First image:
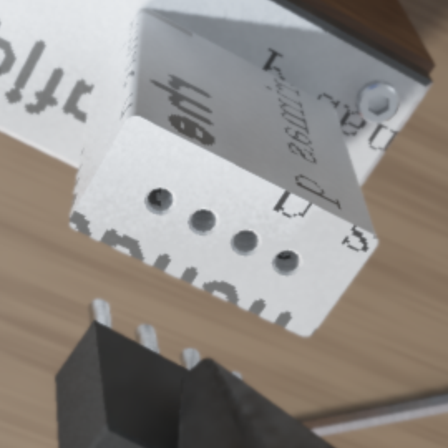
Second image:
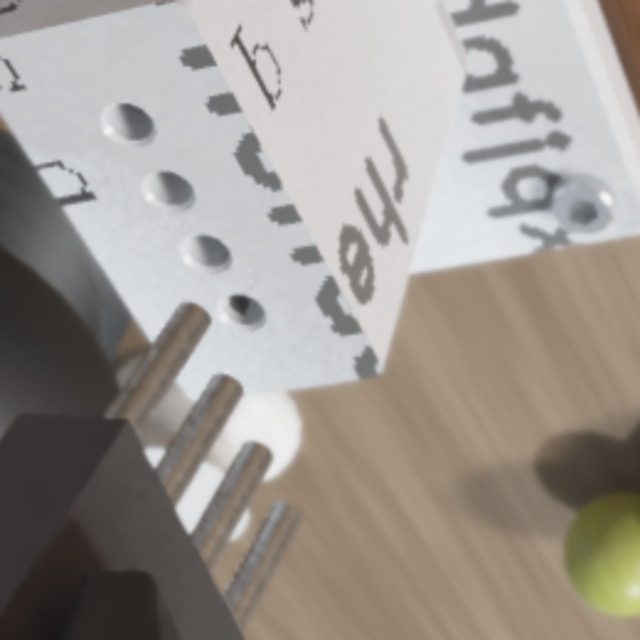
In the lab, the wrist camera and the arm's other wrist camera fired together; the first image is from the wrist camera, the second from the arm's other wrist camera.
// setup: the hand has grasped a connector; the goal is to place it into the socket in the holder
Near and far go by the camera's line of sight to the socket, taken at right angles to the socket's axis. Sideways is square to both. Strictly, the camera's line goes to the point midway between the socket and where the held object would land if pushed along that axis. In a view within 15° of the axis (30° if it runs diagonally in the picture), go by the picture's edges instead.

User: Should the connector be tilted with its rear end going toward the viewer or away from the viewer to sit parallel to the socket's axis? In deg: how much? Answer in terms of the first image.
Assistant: 6.3° away
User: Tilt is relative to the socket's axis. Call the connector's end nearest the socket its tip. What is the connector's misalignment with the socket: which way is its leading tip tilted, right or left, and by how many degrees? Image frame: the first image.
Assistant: Left, 7.0 degrees
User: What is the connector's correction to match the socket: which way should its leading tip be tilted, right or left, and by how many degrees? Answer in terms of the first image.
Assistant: Right, 7.0 degrees
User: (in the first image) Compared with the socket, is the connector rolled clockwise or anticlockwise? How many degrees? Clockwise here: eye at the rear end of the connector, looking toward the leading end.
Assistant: 5.4° clockwise
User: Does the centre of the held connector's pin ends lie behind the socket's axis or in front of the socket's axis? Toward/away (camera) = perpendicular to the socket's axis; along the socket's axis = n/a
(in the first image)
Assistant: Behind
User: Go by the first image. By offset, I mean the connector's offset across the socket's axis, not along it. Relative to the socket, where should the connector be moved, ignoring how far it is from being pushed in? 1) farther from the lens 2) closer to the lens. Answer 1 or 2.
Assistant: 2
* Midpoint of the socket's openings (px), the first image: (225, 232)
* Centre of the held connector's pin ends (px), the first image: (167, 345)
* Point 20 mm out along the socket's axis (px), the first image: (233, 341)
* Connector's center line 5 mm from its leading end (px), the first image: (173, 372)
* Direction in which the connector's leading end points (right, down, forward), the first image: [-0.16, -0.36, 0.92]
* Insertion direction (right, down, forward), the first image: [-0.04, -0.47, 0.88]
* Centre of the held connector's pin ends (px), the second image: (243, 420)
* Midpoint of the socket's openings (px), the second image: (187, 223)
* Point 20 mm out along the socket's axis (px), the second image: (79, 470)
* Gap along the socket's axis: 15 mm
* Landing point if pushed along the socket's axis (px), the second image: (305, 245)
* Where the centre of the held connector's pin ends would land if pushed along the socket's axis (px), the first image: (168, 266)
